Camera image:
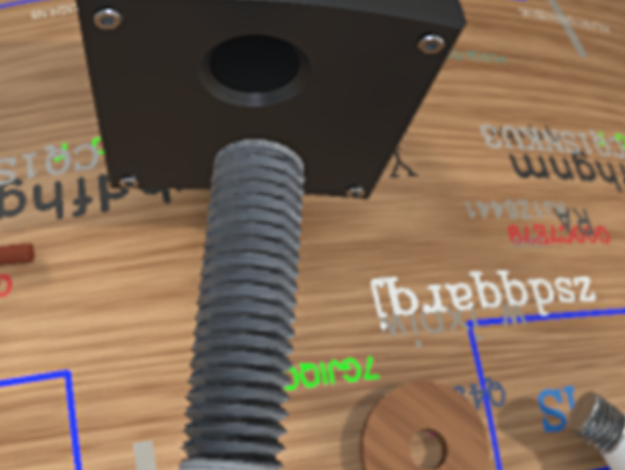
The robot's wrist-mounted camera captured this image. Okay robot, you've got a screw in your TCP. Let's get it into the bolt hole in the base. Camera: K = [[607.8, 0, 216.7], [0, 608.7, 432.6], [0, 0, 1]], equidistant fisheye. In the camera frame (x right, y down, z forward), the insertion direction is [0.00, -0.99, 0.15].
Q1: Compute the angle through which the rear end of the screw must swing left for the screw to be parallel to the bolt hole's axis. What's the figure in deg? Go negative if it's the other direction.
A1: -5
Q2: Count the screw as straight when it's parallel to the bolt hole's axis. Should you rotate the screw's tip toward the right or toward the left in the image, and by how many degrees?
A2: Toward the left, 5°
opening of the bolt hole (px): (255, 72)
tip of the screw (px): (259, 164)
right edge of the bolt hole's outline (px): (300, 72)
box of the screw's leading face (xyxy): [217, 140, 301, 186]
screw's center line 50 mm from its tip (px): (232, 452)
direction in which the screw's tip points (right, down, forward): [0.10, -0.98, 0.15]
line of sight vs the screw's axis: 56 degrees
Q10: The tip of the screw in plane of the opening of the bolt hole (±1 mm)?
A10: no
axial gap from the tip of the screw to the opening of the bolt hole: 22 mm
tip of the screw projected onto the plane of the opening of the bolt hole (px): (255, 72)
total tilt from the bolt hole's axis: 5 degrees
